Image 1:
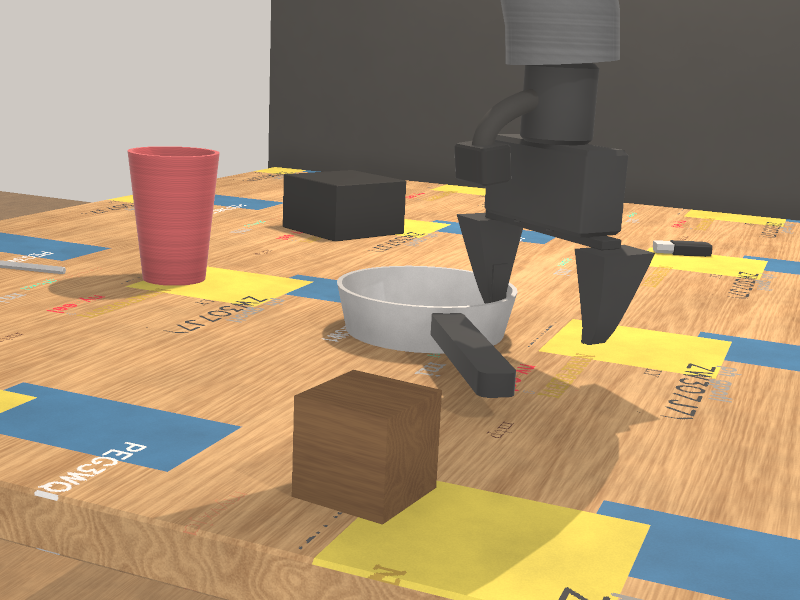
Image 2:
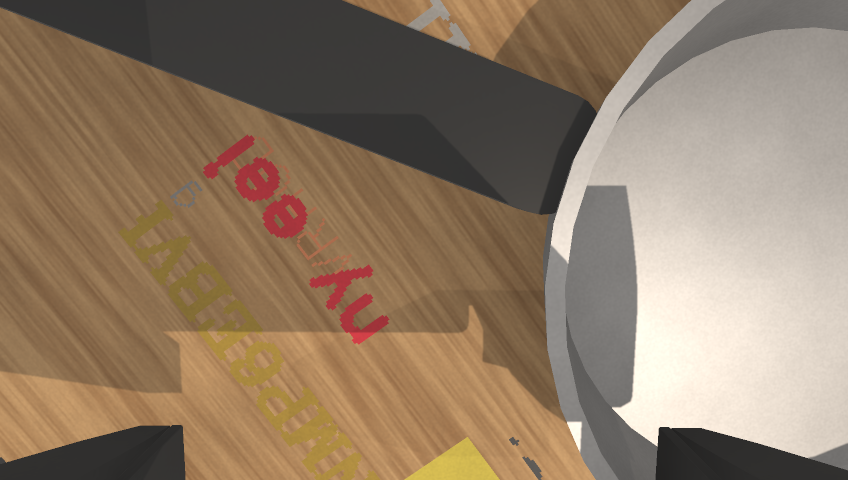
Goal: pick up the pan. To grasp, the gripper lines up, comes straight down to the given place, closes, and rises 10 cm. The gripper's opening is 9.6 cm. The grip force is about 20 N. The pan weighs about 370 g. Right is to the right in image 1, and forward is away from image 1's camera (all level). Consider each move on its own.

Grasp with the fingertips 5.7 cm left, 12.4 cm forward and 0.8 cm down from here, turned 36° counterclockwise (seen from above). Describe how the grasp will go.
A finger catches its edge, and pushes it aside.

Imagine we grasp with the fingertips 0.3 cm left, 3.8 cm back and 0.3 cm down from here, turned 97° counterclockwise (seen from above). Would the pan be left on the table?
Yes

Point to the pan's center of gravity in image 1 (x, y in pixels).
(429, 319)

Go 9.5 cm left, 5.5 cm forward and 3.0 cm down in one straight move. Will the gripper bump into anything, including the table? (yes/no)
yes

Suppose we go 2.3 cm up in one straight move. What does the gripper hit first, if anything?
Nothing

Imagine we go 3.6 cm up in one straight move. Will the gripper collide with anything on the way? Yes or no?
No
